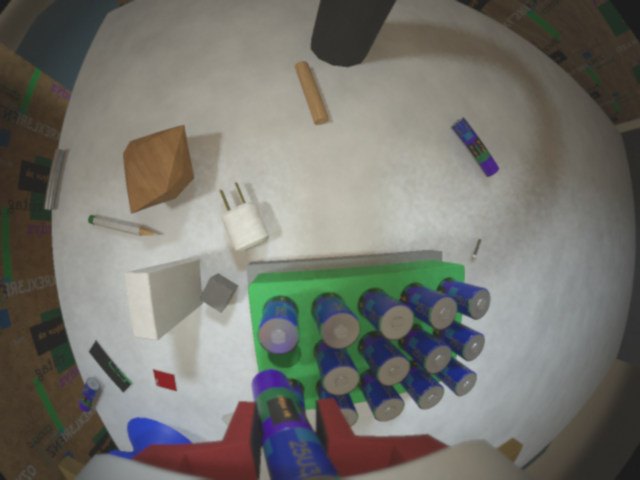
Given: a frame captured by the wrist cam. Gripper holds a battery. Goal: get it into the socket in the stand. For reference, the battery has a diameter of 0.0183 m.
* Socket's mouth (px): (284, 355)
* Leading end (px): (270, 385)
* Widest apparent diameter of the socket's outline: 33 px
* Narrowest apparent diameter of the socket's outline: 28 px
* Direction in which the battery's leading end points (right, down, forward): [-0.29, 0.06, 0.95]
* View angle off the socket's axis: 28°
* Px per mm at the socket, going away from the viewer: 1.5
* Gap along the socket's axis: 28 mm
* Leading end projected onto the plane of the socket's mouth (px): (273, 357)
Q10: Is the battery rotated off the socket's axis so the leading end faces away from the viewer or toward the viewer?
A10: Away
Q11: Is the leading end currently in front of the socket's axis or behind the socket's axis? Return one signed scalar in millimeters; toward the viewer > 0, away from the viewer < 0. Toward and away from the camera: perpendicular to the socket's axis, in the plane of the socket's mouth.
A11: -2
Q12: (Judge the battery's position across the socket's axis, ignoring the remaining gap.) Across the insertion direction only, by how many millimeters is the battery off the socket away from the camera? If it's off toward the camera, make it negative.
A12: +2 mm
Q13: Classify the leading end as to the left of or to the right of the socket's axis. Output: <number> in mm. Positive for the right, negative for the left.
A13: -7
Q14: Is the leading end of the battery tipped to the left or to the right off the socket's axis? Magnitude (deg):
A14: Left, 11°
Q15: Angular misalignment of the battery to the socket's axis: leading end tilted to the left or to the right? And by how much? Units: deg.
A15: Left, 11°
